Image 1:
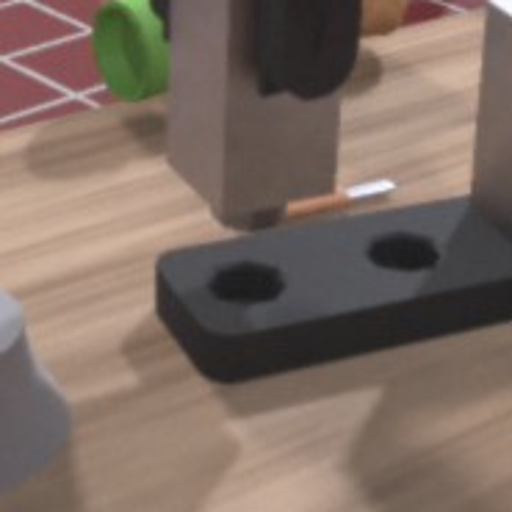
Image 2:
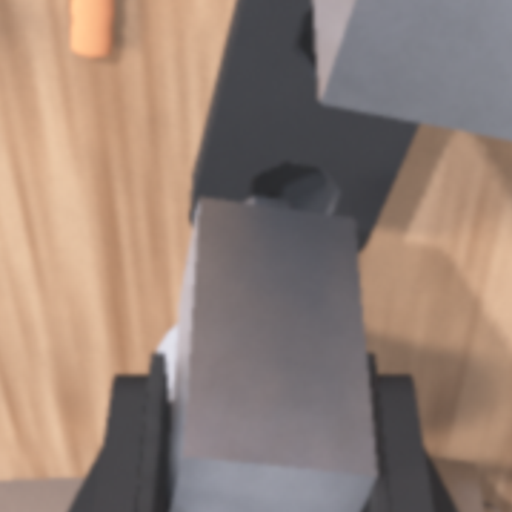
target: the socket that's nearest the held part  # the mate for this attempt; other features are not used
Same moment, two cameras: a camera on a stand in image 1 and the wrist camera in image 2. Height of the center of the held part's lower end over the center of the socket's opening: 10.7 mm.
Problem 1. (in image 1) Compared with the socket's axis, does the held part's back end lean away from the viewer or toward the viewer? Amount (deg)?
0°
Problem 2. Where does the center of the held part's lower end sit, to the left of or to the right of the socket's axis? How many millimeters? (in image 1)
Left, 0.2 mm
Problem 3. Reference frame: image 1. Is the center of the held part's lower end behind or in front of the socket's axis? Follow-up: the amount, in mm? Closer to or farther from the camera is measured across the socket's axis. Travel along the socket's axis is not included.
Behind, 6.2 mm
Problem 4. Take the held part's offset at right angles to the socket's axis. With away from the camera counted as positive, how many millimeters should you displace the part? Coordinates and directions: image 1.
-6.2 mm
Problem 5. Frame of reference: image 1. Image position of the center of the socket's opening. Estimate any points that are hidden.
(247, 282)
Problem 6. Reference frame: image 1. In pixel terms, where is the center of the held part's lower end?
(248, 215)
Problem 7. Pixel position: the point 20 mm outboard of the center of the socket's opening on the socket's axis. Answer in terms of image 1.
(250, 185)
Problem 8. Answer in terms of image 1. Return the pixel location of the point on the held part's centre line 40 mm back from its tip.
(256, 15)
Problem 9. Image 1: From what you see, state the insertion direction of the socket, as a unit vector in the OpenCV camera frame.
[-0.06, 0.94, 0.34]
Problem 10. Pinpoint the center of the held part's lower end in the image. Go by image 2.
(263, 226)
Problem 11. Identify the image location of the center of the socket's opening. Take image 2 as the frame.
(292, 197)
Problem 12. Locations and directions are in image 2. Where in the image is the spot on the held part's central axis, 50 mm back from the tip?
(264, 493)
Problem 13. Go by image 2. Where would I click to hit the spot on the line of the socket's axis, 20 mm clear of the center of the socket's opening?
(295, 283)
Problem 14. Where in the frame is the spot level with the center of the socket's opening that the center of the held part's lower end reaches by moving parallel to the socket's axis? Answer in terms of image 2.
(263, 182)
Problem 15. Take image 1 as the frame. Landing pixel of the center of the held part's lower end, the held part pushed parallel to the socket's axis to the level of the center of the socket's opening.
(246, 265)
